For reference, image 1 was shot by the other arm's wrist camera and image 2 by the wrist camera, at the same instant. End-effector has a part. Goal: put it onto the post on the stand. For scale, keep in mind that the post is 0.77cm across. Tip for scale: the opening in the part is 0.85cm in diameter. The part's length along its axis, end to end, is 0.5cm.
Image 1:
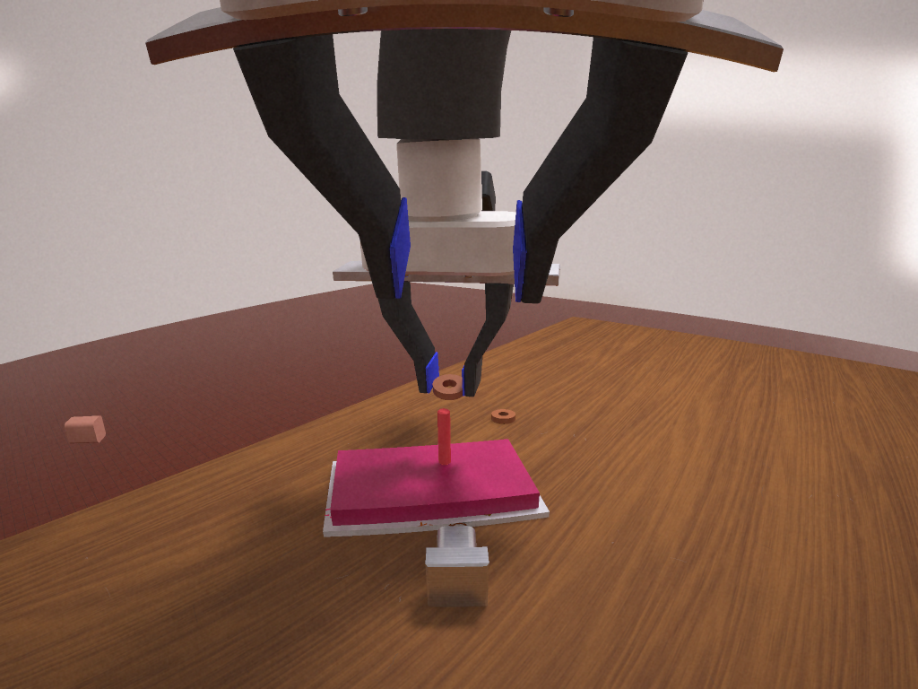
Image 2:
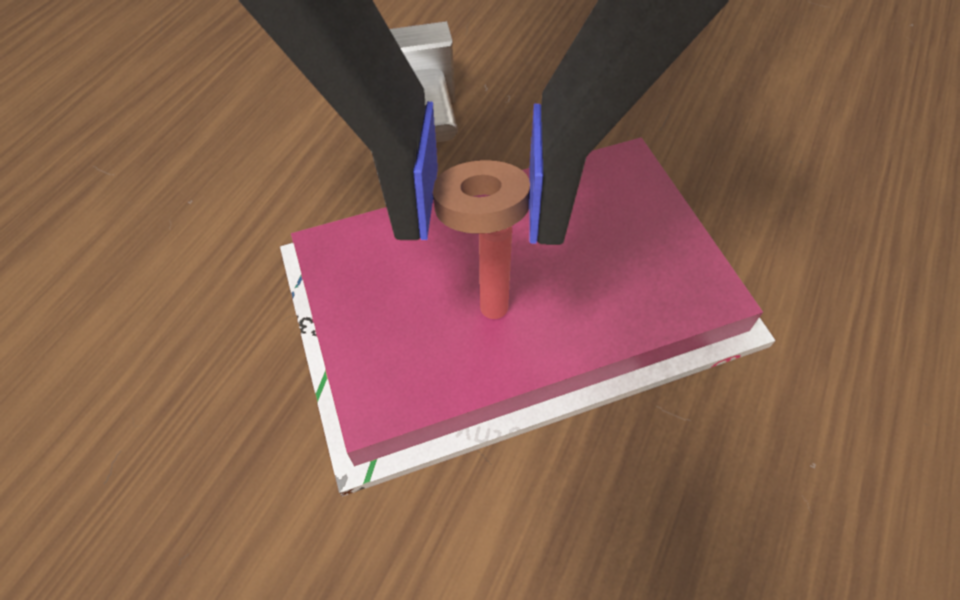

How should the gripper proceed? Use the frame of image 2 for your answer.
Tilt the part's back end 3 deg right and 15 deg to the near side, pivoting on its bottom. Shift the part 3.0 mm right and 3.9 mm to the far side. Then slide it straight on.
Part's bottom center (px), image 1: (449, 390)
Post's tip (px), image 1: (443, 410)
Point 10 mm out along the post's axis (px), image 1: (443, 394)
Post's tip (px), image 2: (495, 225)
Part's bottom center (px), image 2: (482, 205)
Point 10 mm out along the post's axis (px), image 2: (496, 196)
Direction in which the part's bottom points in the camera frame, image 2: [0.06, 0.74, 0.67]
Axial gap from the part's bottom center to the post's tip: 11.5 mm
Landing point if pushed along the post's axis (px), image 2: (482, 239)
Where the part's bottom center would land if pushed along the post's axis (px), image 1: (449, 408)
